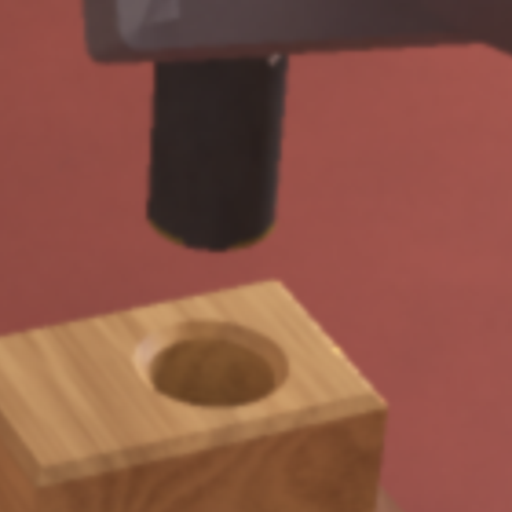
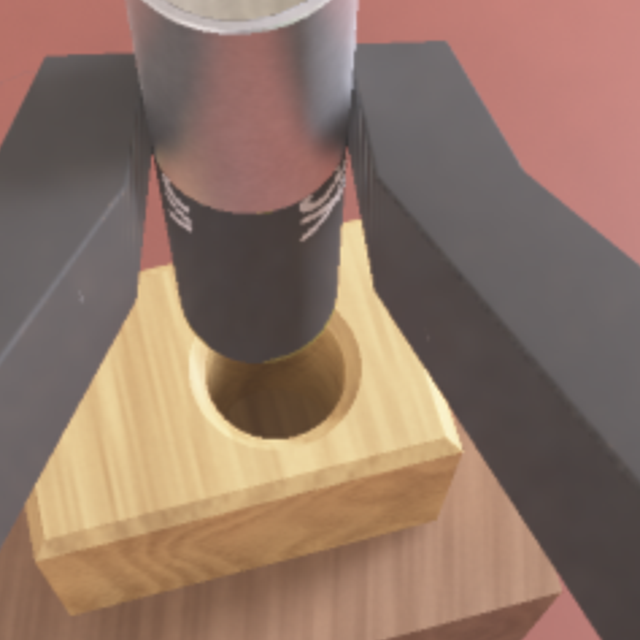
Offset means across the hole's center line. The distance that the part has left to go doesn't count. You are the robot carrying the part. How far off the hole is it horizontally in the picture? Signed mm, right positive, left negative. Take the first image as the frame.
-1.8 mm
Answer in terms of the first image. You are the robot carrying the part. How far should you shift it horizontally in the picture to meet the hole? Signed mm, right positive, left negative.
+1.8 mm
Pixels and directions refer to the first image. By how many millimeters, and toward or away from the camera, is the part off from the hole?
0.7 mm toward the camera.
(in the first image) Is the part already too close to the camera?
Yes
